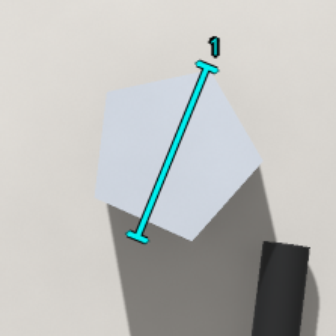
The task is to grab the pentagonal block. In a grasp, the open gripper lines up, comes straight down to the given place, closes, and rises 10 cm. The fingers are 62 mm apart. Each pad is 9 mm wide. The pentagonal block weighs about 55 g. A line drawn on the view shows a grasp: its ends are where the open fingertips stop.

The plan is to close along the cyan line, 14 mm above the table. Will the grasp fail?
No
